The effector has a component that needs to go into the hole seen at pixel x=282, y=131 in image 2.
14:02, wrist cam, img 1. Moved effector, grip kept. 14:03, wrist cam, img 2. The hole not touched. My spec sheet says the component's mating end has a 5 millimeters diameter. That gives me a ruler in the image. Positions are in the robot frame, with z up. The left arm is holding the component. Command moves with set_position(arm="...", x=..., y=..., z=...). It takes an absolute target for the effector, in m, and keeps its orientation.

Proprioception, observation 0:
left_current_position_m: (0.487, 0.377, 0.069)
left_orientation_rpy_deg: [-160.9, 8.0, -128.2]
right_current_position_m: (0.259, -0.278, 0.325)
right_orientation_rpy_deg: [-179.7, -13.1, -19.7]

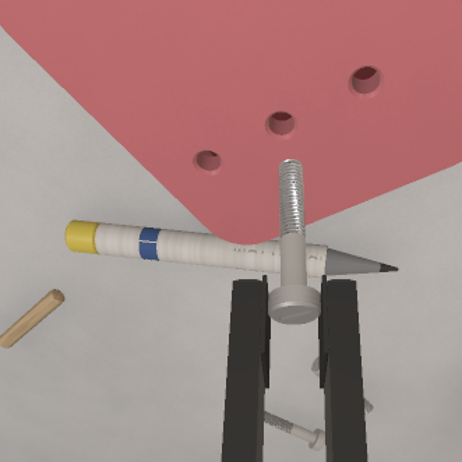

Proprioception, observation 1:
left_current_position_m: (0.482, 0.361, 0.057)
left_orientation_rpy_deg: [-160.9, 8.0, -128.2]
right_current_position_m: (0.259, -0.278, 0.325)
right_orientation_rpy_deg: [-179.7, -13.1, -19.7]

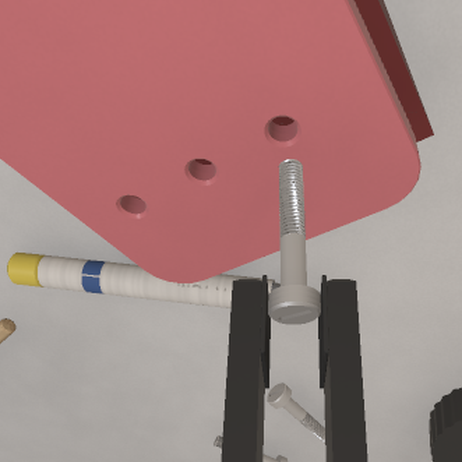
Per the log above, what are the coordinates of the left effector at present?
(0.482, 0.361, 0.057)
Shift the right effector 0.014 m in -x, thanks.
set_position(arm="right", x=0.245, y=-0.278, z=0.325)
